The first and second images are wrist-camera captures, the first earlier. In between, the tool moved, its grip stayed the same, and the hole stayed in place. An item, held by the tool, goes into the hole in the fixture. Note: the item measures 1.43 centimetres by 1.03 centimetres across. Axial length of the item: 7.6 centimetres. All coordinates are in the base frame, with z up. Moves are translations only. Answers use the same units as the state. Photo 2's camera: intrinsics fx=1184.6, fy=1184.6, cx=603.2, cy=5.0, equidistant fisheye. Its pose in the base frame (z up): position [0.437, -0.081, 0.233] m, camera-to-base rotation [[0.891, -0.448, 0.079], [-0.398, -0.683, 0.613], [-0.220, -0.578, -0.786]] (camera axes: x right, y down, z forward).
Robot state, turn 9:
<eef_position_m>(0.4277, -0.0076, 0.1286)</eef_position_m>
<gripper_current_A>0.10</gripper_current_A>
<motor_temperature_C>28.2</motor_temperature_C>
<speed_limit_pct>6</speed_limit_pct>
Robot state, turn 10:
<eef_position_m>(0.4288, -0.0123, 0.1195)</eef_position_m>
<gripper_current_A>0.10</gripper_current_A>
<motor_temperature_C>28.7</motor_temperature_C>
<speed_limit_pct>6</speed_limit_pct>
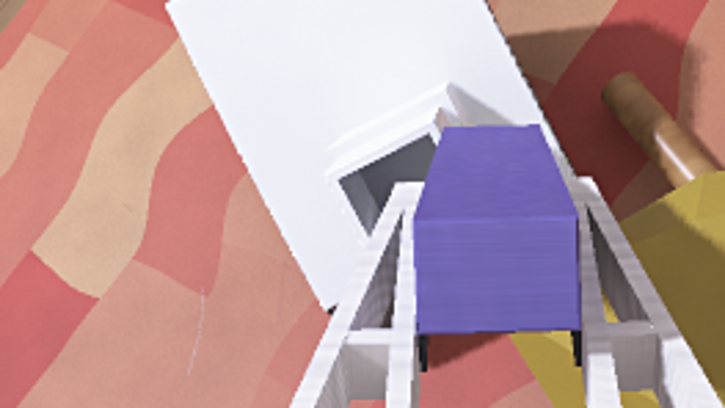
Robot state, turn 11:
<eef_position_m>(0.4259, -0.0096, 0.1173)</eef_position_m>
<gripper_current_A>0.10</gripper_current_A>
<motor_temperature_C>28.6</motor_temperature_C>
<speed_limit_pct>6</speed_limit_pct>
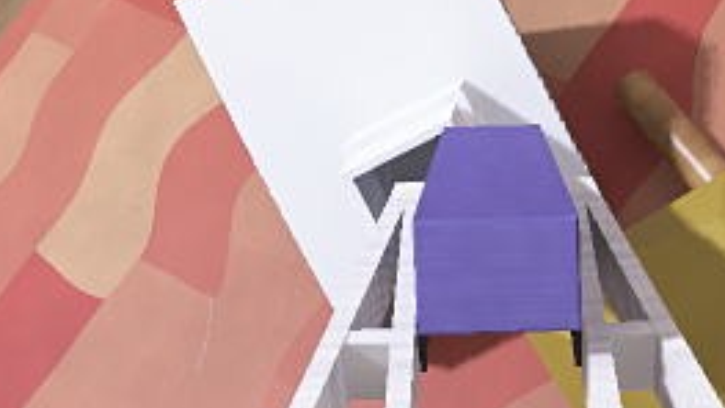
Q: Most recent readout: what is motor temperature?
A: 28.6 C

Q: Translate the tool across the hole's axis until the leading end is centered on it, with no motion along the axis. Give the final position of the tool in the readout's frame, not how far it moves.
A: (0.4127, -0.0097, 0.1173)
